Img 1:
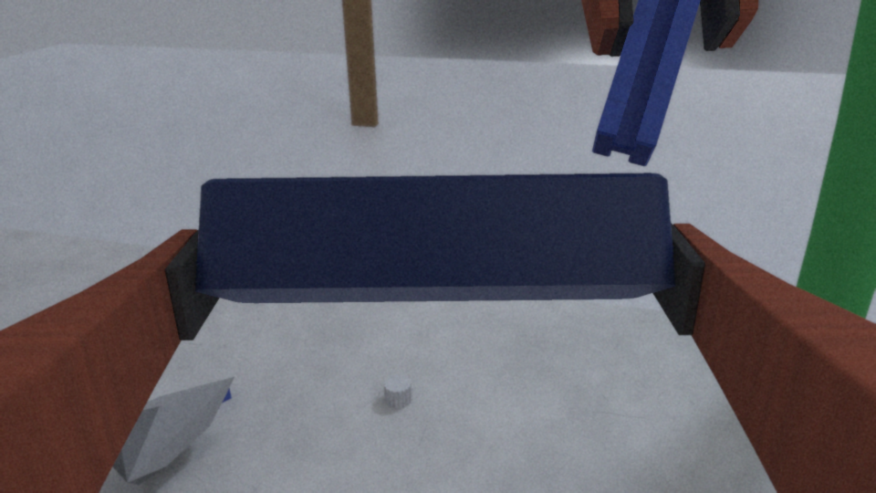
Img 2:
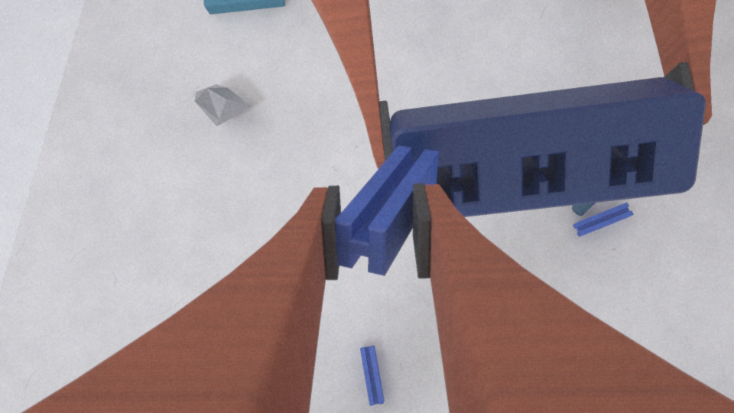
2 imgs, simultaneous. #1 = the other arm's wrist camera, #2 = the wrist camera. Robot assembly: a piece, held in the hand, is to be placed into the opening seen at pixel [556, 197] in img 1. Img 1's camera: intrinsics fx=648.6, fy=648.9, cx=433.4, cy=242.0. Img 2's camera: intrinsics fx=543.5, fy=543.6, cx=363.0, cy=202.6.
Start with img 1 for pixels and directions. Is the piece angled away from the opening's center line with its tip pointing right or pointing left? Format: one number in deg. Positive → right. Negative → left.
-19

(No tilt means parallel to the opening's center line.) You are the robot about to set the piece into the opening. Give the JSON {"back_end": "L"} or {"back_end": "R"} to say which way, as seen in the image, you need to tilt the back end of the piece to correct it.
{"back_end": "L"}

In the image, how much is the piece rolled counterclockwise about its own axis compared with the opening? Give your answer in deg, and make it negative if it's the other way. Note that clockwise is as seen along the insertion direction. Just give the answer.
-9

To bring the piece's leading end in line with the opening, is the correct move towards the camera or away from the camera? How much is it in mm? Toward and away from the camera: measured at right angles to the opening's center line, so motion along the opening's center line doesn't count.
Away, 6.1 mm
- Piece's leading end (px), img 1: (621, 150)
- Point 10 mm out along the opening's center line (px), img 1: (553, 144)
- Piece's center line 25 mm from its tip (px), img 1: (662, 20)
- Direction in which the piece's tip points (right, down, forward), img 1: [-0.33, 0.93, -0.16]
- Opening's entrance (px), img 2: (457, 185)
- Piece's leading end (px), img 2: (417, 166)
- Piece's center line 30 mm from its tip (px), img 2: (374, 227)
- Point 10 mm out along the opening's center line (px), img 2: (463, 202)
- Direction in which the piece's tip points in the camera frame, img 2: [0.36, -0.44, 0.82]
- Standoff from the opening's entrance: 5.8 mm
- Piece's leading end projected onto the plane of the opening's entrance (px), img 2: (416, 158)
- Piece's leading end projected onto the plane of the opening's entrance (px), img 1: (623, 184)

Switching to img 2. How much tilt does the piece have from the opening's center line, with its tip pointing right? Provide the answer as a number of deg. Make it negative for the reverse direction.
20

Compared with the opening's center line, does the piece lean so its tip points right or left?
Right
